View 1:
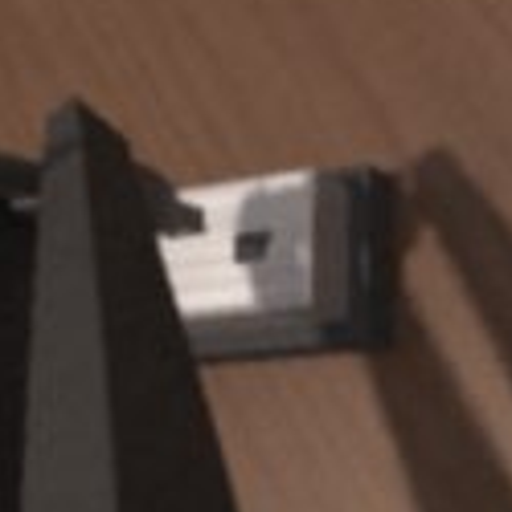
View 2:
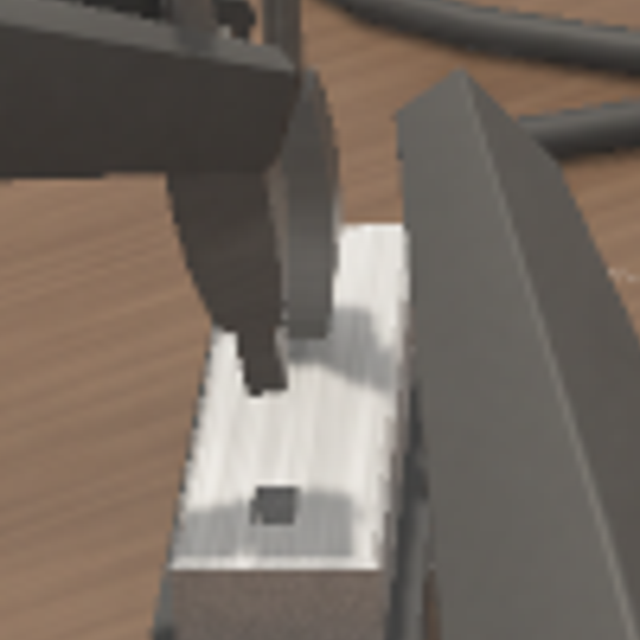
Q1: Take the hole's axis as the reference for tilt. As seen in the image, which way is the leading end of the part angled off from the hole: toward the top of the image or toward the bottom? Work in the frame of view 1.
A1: top

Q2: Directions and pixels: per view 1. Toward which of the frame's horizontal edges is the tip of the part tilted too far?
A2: Toward the top edge

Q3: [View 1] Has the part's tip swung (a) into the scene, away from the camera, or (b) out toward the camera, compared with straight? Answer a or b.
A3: a

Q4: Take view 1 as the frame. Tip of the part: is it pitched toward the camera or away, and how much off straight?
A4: Away, 5°

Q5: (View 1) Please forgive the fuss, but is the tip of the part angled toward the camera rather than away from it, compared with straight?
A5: No

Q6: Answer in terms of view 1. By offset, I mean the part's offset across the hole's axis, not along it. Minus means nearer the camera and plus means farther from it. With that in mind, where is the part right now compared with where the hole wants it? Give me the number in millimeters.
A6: +1.4 mm

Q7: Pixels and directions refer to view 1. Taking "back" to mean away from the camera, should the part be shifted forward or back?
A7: forward
